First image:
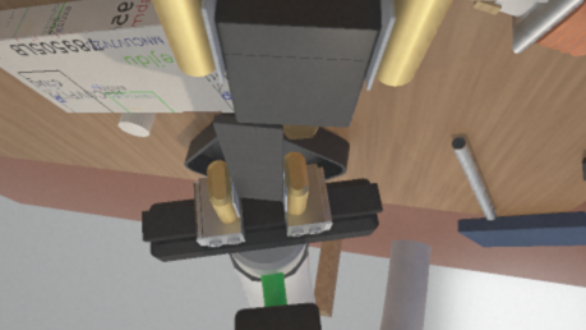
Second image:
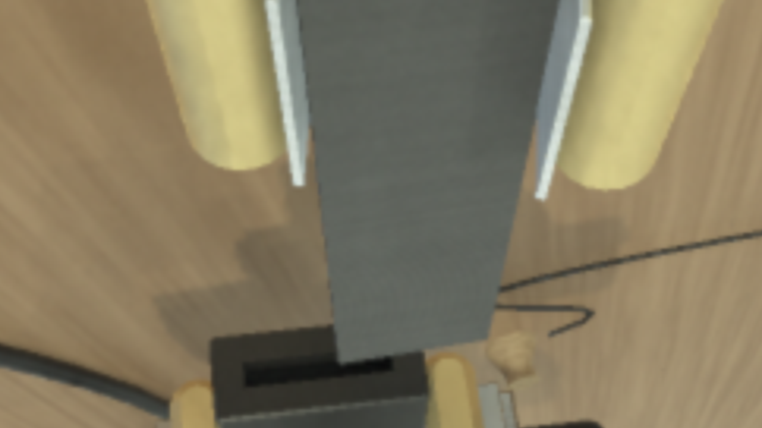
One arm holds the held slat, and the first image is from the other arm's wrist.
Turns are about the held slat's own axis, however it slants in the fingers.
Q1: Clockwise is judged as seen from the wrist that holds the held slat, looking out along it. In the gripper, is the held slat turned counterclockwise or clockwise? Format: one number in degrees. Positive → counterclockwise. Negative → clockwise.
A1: 13
